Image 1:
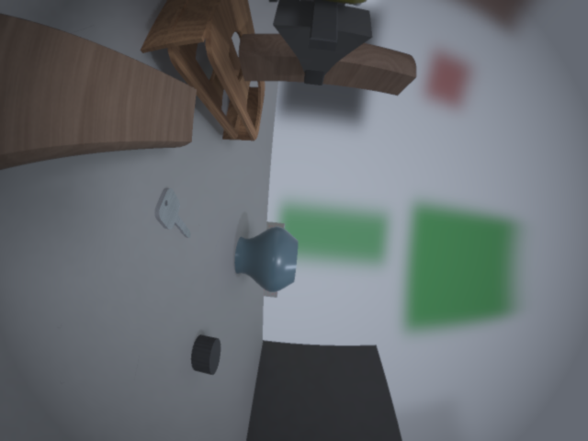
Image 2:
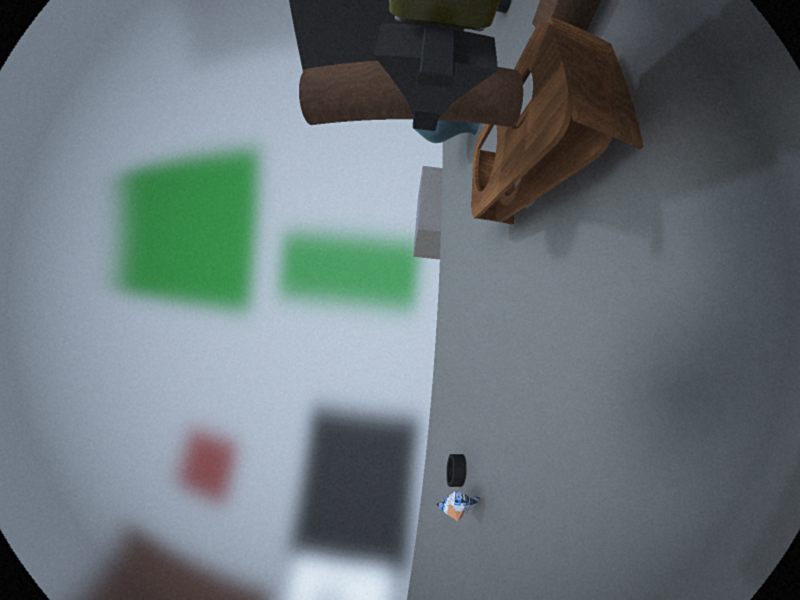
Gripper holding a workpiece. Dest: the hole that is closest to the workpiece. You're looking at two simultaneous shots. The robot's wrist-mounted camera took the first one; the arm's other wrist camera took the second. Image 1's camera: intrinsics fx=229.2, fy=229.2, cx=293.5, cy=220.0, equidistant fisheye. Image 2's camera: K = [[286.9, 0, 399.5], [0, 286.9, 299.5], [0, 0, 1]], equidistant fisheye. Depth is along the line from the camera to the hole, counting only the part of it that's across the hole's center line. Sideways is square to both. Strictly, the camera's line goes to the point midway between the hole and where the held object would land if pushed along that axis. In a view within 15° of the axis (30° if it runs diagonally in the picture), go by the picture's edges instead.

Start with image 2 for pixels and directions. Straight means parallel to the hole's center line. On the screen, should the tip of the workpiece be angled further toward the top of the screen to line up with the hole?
No
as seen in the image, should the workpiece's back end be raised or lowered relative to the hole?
it should be raised.
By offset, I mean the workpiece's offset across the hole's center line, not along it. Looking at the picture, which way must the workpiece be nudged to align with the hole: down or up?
Up
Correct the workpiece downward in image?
No
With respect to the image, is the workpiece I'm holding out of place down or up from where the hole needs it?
down
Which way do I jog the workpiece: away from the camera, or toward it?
toward
